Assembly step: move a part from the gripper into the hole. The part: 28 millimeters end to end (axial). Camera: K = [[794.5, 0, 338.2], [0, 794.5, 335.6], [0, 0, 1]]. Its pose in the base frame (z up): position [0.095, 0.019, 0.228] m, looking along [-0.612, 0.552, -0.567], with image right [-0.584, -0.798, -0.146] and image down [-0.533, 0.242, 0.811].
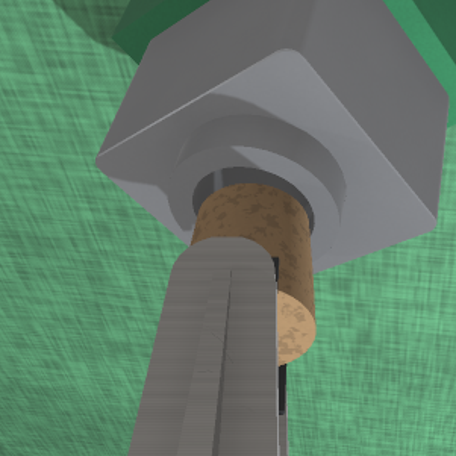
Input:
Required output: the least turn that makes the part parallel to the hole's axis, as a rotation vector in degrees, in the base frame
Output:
[-8, 4, 0]

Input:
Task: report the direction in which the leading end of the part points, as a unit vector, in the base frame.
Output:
[0.07, 0.14, -0.99]

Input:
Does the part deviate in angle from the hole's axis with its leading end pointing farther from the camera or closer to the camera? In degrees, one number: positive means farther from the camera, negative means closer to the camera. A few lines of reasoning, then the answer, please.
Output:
If it were straight, the part would be seen about 49° from end-on
It's seen about 46° from end-on
Its rear end leans 49 - 46 = 3° closer to the camera, so its leading end points farther from the camera
So: +3

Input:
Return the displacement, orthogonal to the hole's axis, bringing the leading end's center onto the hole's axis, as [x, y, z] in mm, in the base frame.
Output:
[0.4, 0.6, 0.0]

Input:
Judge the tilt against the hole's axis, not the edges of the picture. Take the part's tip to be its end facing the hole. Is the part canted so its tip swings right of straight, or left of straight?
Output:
Left

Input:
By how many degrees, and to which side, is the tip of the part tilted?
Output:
8° to the left

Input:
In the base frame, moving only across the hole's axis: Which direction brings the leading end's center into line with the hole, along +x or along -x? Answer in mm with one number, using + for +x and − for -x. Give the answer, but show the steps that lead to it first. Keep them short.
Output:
Move right ≈ -0.7 mm, along [-0.79, -0.62, 0.00]
Move farther from the camera ≈ 0.2 mm, along [-0.62, 0.79, 0.00]
x: -0.7 × -0.79 + 0.2 × -0.62 = 0.4 mm
So: +0.4

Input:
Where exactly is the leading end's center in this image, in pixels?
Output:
(253, 224)

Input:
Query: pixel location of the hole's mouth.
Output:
(253, 213)

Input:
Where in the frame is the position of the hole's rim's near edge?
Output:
(265, 170)

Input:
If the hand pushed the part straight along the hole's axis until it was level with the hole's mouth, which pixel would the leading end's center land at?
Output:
(256, 213)
